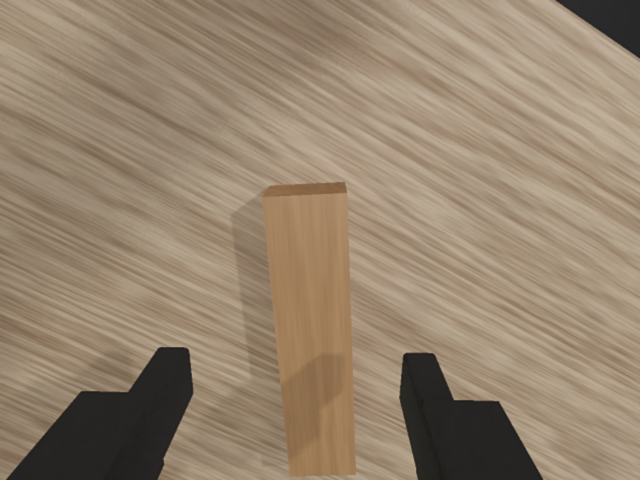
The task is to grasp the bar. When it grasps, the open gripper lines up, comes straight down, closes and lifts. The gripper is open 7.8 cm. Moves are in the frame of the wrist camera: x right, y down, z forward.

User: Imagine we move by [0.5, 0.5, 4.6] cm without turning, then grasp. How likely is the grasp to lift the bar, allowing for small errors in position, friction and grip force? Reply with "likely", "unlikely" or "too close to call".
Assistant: too close to call

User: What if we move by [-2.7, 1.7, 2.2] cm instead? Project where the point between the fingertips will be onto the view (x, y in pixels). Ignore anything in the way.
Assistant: [236, 394]

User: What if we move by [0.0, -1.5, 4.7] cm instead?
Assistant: [301, 310]
